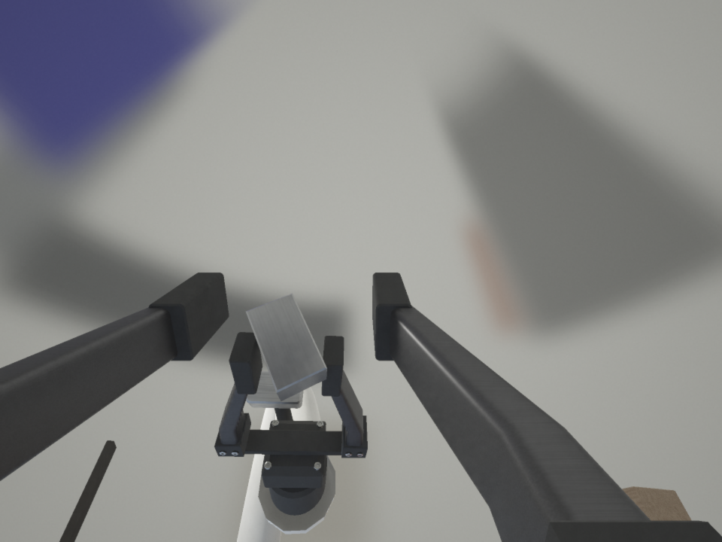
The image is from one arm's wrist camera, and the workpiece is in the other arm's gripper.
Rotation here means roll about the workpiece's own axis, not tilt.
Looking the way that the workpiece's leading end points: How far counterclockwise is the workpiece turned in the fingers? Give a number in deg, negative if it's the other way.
-28

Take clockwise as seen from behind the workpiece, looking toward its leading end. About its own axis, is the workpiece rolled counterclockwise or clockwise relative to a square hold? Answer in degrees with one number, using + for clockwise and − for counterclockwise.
+28

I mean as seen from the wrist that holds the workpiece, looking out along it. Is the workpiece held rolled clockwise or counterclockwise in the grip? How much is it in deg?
28° clockwise
